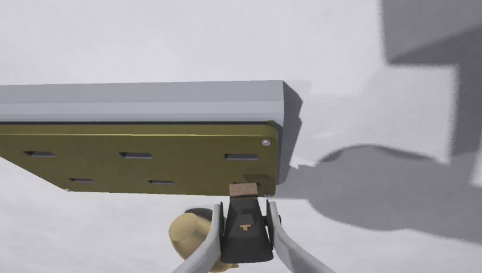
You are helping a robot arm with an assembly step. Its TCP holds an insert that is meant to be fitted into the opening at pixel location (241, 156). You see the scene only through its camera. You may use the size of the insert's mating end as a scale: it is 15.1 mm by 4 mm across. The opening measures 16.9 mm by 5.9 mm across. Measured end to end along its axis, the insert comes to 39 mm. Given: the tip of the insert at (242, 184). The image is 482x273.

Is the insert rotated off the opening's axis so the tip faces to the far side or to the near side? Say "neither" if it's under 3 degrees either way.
far side
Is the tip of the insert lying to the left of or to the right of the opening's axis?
right
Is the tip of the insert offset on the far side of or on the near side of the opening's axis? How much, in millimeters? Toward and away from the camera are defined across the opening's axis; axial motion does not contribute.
far side, 15.6 mm
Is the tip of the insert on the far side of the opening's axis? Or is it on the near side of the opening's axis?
far side
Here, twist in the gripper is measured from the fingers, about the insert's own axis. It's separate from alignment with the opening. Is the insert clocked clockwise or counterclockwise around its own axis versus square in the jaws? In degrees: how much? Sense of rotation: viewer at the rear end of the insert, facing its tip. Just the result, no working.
0 degrees
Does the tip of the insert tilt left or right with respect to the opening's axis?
left
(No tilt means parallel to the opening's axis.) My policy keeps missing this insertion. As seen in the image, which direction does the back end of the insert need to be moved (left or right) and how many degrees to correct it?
Left, 6 degrees
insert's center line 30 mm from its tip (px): (245, 240)
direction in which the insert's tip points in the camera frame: [-0.04, -0.81, 0.59]
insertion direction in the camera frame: [0.06, -0.86, 0.51]
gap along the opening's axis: 9.6 mm
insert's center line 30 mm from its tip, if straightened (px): (239, 241)
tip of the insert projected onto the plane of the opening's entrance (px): (243, 169)
